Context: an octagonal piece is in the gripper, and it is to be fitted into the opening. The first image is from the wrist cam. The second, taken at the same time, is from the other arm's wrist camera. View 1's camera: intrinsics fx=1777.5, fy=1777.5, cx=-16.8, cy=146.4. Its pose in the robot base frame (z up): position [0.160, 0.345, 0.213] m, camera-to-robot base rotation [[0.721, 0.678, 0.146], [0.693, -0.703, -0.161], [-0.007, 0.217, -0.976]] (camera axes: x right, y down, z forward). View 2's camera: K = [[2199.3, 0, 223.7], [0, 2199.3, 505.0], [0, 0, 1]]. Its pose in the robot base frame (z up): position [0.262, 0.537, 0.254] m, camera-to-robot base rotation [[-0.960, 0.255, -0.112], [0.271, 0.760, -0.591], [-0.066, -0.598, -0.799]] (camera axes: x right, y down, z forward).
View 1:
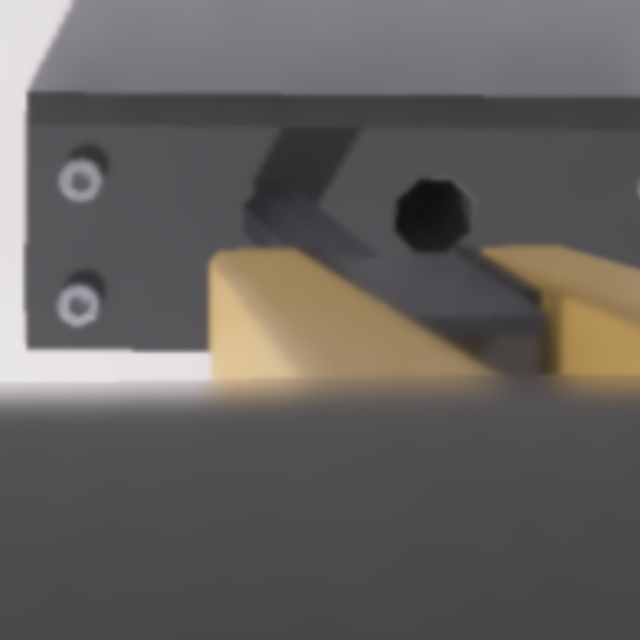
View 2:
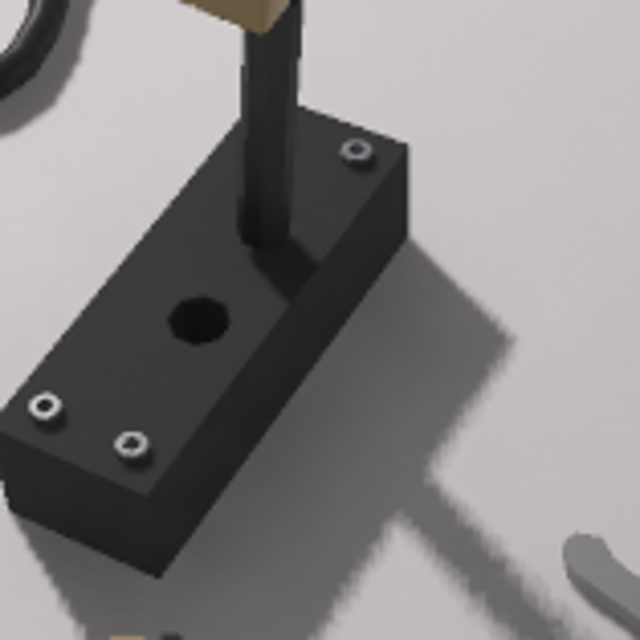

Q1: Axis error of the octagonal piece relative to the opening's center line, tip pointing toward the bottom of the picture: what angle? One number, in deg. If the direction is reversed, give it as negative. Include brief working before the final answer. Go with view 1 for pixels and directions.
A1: Tip at (276, 217)
10 mm back along its center line: (293, 233)
If it were straight, that would be at (292, 243)
The difference has a component of 10.0 px toward the top of the picture
At about 9.92 px/mm, that's 10.0 / 9.92 = 1.0 mm
Its rear end leans asin(1.0 / 10) = 6° that way, so its tip points toward the bottom of the picture
Final answer: +6
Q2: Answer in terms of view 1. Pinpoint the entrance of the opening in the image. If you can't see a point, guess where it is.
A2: (434, 216)
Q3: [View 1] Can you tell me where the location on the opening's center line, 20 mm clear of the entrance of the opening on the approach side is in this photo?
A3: (486, 271)
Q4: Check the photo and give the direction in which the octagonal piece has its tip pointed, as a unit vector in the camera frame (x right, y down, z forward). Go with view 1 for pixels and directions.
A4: [0.00, -0.12, 0.99]
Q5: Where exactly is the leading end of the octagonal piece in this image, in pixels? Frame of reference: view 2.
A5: (263, 230)
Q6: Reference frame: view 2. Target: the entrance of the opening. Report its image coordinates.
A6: (199, 320)
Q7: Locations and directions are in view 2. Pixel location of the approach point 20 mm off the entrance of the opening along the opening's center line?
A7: (188, 215)
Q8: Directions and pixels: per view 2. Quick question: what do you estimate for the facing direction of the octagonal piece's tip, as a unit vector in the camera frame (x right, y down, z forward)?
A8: [-0.02, 0.55, 0.83]
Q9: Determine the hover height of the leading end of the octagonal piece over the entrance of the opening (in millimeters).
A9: 1.8 mm
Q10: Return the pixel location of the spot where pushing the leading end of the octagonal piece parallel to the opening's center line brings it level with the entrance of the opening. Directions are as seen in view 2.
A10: (263, 240)
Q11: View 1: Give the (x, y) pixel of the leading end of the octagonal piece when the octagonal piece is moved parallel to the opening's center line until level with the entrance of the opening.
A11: (273, 212)
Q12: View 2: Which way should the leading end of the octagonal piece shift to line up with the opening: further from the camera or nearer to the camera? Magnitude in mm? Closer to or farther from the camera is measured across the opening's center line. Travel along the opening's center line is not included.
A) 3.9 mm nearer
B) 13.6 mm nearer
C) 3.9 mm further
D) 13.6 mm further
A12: B
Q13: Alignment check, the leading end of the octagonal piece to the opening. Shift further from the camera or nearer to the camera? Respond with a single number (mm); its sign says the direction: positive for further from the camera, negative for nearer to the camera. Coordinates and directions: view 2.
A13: -13.6
